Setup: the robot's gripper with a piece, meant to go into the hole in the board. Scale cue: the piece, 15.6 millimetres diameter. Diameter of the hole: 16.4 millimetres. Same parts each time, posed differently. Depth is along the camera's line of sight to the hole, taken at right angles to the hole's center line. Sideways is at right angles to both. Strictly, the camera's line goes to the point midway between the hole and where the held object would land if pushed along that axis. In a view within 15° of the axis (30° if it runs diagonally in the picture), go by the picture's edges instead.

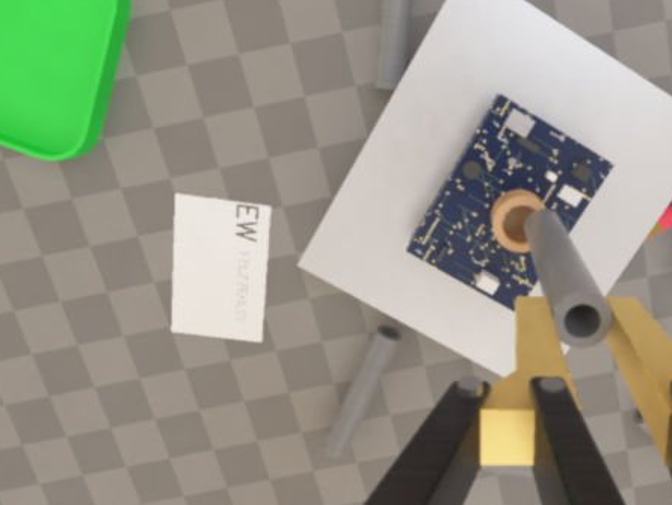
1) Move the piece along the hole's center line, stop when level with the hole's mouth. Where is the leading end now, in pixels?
(541, 223)

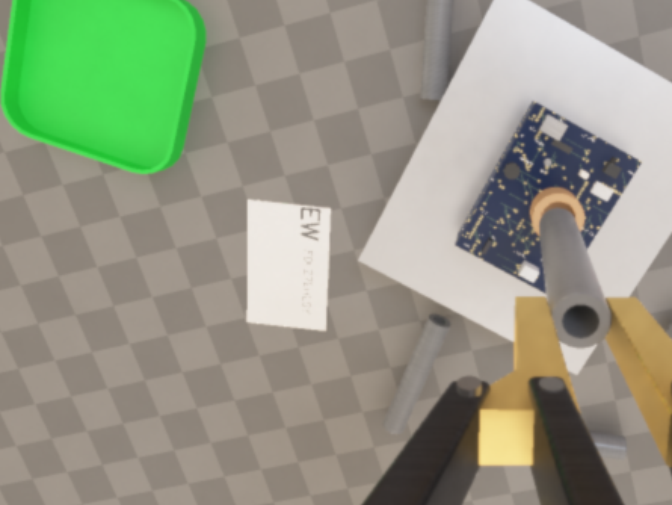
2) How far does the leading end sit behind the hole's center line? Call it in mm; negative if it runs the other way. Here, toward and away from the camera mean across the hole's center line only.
-6.1
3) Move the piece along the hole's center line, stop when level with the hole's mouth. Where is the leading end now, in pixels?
(550, 209)

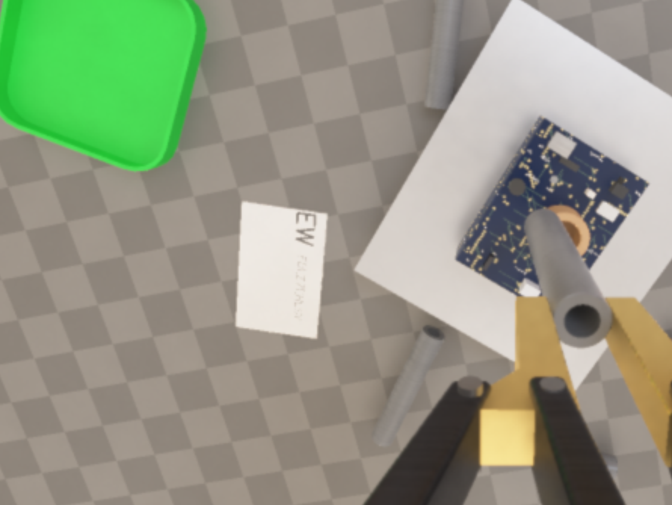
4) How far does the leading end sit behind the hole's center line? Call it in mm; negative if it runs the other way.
-15.6
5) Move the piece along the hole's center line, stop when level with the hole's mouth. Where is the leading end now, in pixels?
(538, 213)

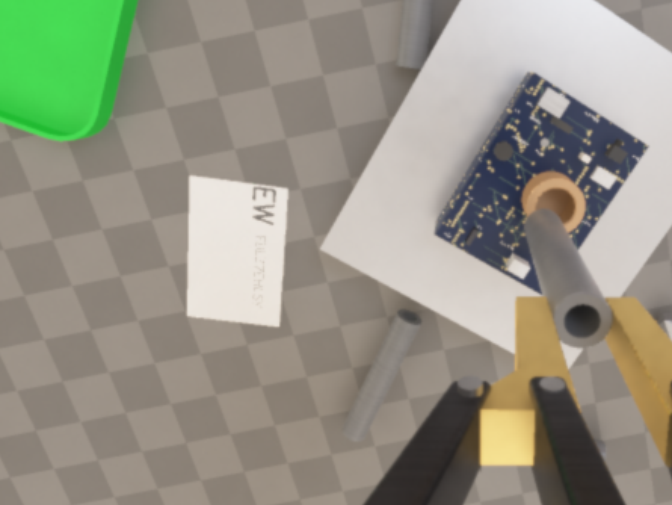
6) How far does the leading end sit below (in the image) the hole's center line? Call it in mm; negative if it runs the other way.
+7.9
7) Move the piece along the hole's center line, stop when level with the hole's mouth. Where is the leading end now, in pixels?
(542, 226)

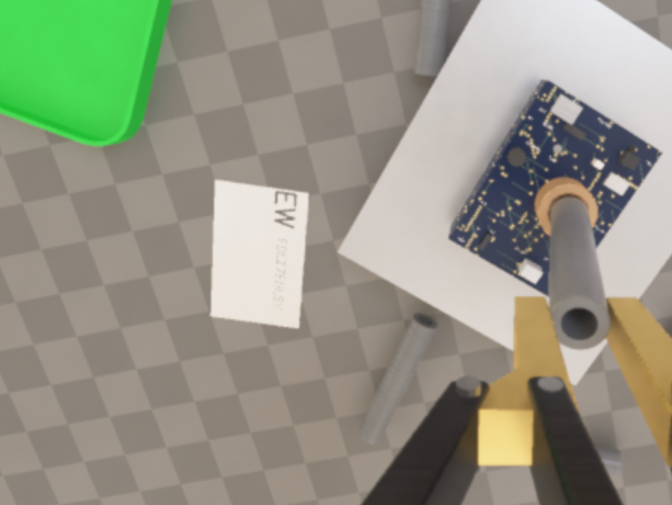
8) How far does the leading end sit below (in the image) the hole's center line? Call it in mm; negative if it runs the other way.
-0.1
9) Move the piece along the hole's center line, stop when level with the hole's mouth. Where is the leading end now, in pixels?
(568, 212)
